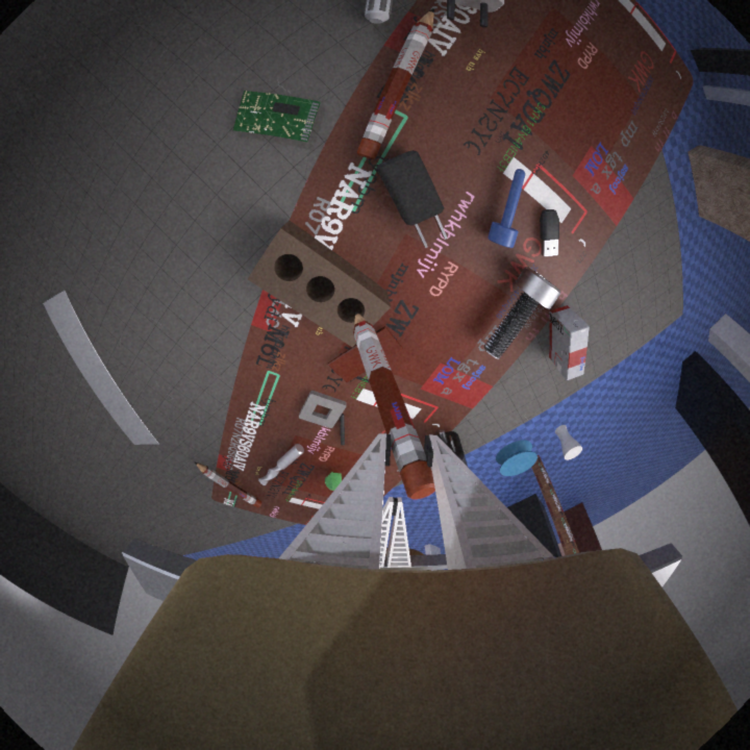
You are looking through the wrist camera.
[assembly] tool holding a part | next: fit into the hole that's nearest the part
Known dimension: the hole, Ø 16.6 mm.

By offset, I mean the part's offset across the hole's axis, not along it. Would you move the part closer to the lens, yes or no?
No
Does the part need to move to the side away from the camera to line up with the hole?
Yes
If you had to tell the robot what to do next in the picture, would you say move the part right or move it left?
I'd say move it left.
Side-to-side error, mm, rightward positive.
3.2 mm
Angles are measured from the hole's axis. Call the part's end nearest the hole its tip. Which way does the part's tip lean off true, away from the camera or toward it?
Toward
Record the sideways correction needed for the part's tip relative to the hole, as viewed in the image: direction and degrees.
Right, 11.5°
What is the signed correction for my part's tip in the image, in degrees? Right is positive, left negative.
11.5°
